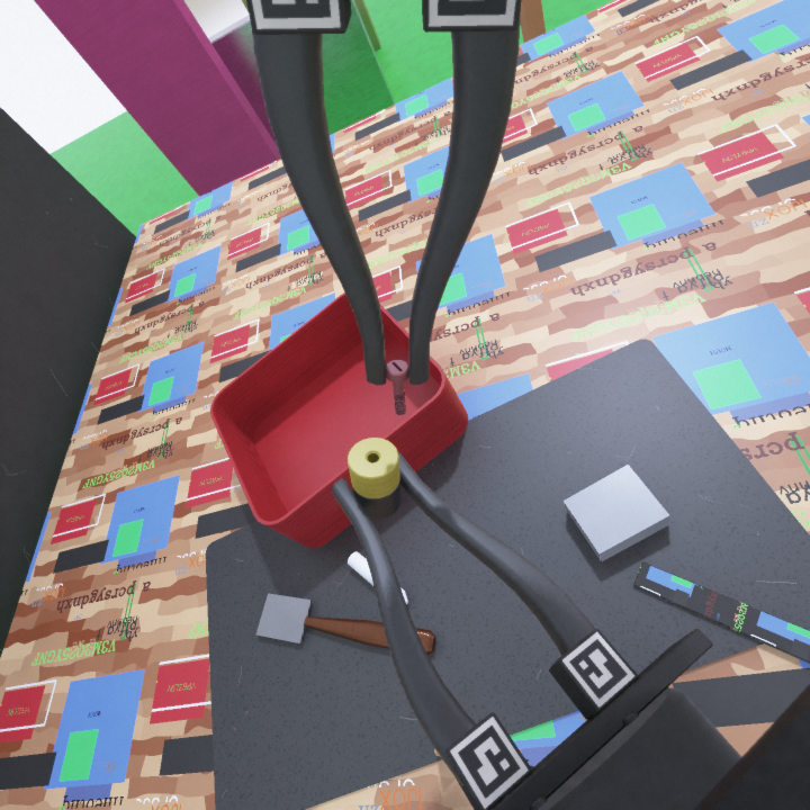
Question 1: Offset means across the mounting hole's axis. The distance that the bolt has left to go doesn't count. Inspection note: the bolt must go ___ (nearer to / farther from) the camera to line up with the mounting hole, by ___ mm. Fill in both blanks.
Nearer to, 6.9 mm
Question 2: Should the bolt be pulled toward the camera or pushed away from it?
pulled
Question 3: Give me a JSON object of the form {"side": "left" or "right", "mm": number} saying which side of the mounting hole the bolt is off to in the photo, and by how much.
{"side": "right", "mm": 11.2}
